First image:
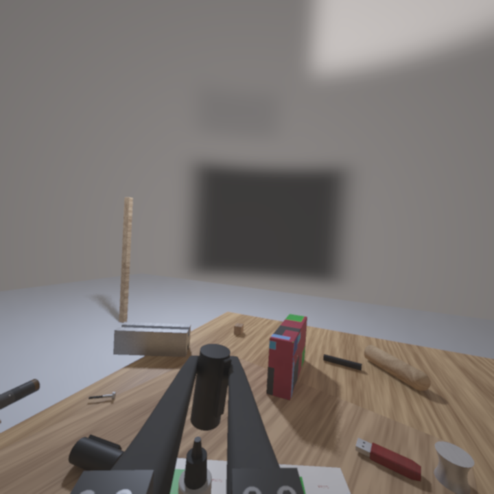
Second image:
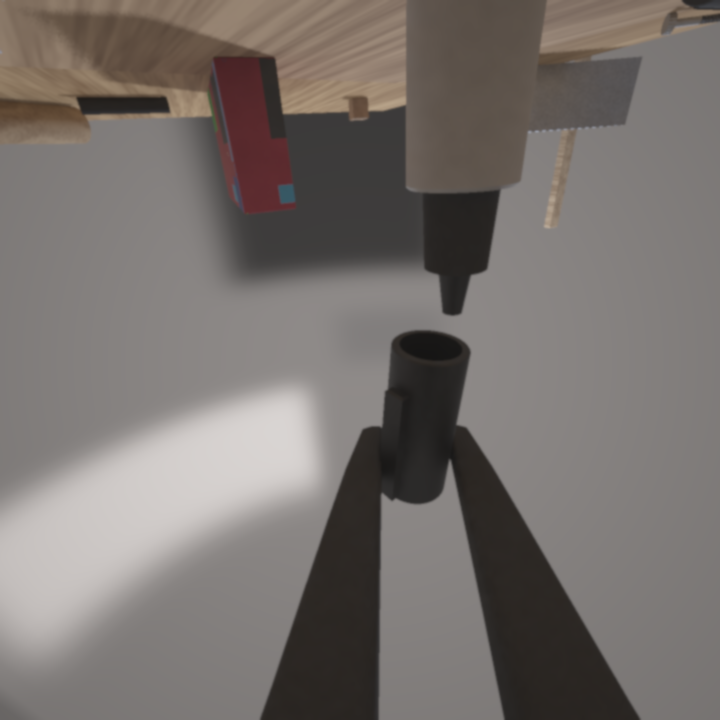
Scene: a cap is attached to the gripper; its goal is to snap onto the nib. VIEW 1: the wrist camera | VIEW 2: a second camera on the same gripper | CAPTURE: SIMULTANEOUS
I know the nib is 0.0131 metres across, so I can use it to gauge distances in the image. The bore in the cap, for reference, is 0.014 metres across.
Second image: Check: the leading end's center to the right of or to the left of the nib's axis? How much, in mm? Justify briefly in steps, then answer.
Leading end at (430, 345), nib at (452, 312)
Gap along the axis ≈ 9.2 mm
Pushed straight on, it lands at (432, 306)
Its miss has a component of 20.1 px left
Scale that way ≈ 4.96 px/mm
Offset = 20.1 / 4.96 = 4.1 mm
So: 4.1 mm left
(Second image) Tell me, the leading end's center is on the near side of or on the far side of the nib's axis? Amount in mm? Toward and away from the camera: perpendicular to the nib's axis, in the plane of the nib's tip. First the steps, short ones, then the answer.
The second image: leading end at (430, 345), nib at (452, 312)
The first image: leading end at (205, 419), nib at (197, 439)
Let g be the gap along the axis, d the offset away from the second image's camera, and s the offset to the right in the second image
s ≈ -4.1 mm
In the second image it looks 7.6 mm out along the axis: 0.92 g - 0.38 d - 0.01 s = 7.6
In the first image it looks 8.9 mm out along the axis: 0.78 g + 0.63 d - 0.04 s = 8.9
Solving: g = 9.2 mm, d = 2.4 mm
So: 2.4 mm to the far side
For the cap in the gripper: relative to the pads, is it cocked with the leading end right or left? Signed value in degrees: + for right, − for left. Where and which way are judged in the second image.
6
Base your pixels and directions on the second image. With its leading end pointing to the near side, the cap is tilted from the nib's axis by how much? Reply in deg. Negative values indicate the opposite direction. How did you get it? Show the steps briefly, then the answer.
Leading end at (430, 345)
30 mm back along its center line: (416, 447)
If it were straight, that would be at (426, 446)
The difference has a component of 2.5 px to the near side
At about 2.66 px/mm, that's 2.5 / 2.66 = 0.9 mm
Its rear end leans asin(0.9 / 30) = 2° that way, so its leading end points to the far side
So: -2
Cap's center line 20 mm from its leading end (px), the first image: (210, 386)
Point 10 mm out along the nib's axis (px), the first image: (198, 421)
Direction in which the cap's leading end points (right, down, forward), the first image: [-0.14, 0.99, 0.04]
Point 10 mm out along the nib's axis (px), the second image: (449, 355)
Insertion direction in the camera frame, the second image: [-0.06, -0.86, -0.50]
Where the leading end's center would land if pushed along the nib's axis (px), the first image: (204, 434)
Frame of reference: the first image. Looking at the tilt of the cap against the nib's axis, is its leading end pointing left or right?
Left
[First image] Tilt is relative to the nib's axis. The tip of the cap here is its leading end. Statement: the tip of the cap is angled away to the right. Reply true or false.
false
